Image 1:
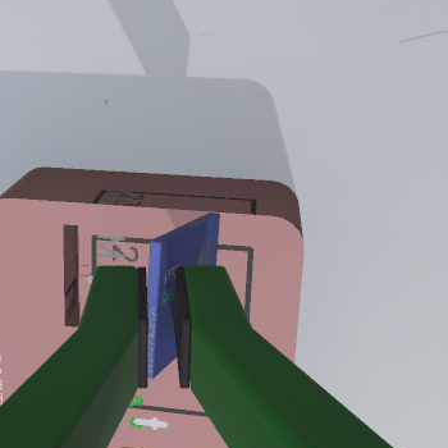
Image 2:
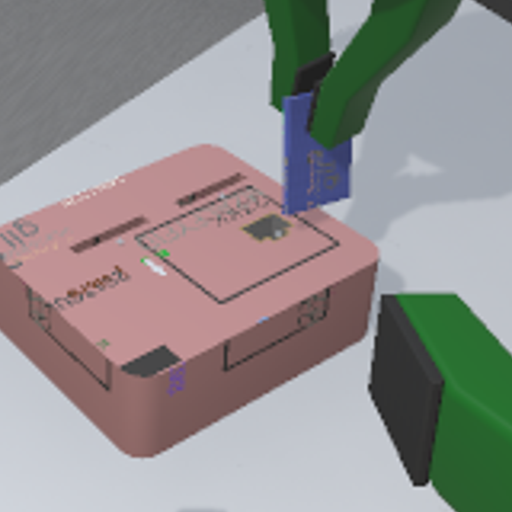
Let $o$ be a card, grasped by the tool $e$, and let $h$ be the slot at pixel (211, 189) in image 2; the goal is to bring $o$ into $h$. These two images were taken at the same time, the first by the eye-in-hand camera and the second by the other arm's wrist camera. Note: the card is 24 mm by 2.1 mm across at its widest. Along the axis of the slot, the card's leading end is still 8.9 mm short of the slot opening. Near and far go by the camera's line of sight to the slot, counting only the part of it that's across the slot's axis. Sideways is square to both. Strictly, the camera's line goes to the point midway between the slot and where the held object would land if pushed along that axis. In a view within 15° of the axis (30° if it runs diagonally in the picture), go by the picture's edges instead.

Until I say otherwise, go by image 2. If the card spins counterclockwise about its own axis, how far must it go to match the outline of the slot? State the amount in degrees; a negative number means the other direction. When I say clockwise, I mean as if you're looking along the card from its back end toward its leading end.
0

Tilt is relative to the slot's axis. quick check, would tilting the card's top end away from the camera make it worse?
yes

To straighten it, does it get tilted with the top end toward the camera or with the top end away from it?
Top toward

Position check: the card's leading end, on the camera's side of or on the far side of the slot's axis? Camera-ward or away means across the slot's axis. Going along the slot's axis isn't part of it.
camera's side

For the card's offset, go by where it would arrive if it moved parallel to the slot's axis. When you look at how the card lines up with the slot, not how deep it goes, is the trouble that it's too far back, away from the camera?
No

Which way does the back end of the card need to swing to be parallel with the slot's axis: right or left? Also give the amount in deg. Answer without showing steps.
5 deg right

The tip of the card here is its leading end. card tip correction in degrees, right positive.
-5
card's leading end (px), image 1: [211, 269]
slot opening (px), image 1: [71, 277]
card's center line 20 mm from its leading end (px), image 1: [176, 293]
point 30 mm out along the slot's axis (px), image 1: [31, 339]
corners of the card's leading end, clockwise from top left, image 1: [210, 212], [220, 213], [212, 325], [202, 323]
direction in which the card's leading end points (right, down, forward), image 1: [0.42, -0.11, 0.90]
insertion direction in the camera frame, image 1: [0.18, -0.28, 0.94]
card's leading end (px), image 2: [316, 205]
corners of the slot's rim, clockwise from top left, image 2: [173, 201], [239, 172], [247, 178], [181, 207]
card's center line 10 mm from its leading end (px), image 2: [317, 170]
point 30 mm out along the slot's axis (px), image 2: [216, 100]
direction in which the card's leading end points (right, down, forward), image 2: [0.05, 0.96, 0.27]
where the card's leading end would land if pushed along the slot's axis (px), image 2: [313, 232]
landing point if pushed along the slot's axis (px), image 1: [214, 253]

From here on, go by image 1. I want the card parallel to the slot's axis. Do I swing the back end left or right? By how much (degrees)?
17 deg right
